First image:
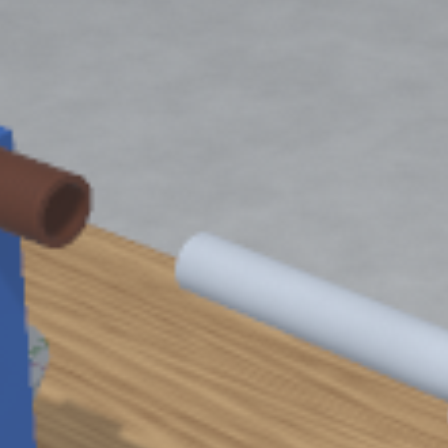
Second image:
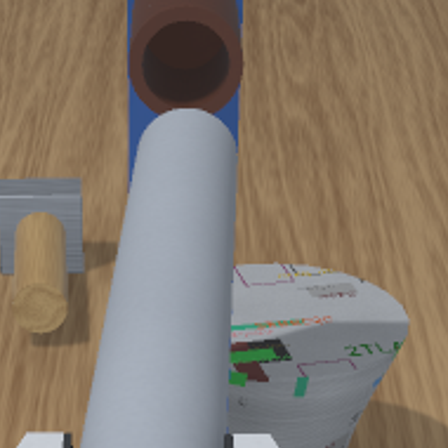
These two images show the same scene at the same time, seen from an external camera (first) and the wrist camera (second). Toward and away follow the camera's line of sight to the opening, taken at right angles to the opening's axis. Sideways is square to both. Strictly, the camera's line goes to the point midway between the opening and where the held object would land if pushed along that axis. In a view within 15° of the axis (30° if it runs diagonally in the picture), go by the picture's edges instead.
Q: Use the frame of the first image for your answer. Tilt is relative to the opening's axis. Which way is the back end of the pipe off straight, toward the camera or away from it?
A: Toward the camera, by 2°.
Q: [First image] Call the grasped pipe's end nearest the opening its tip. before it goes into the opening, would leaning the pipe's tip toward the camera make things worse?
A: no
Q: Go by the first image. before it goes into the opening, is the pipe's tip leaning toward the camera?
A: no
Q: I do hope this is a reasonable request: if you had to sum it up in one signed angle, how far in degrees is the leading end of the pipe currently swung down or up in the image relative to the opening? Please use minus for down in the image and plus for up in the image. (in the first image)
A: +2°
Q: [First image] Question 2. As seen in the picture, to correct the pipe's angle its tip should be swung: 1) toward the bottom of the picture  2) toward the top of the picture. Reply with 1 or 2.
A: 1
